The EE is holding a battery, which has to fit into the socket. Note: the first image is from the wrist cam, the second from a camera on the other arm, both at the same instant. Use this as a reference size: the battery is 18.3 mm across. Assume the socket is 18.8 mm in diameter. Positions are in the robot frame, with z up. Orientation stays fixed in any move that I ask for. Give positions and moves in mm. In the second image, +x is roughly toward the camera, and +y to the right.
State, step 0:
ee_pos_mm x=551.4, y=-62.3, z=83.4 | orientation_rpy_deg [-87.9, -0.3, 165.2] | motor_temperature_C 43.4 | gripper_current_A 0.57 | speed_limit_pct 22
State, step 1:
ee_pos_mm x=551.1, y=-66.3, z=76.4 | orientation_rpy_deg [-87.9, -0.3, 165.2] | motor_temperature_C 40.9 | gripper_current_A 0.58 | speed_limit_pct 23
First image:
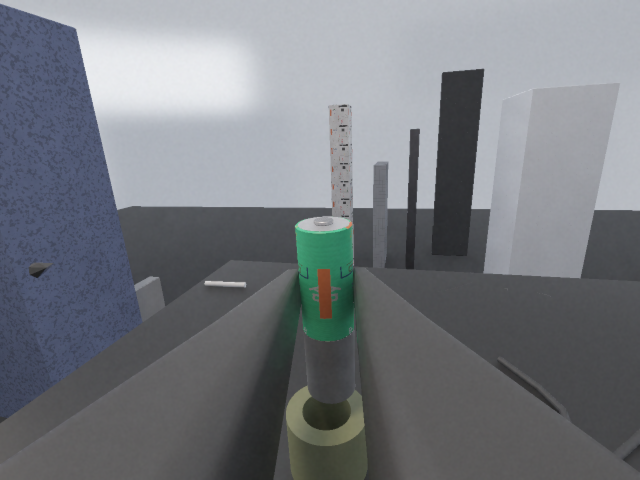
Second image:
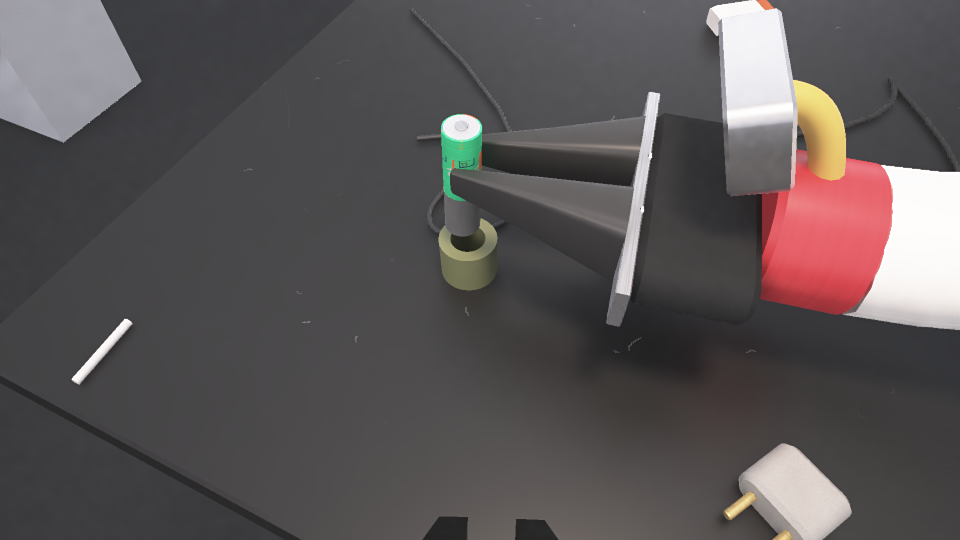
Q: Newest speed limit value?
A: 23%

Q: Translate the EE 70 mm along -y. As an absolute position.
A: x=551.1, y=-136.3, z=76.4

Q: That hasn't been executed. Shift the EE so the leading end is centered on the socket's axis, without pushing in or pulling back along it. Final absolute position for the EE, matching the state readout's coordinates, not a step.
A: x=553.9, y=-63.9, z=76.4
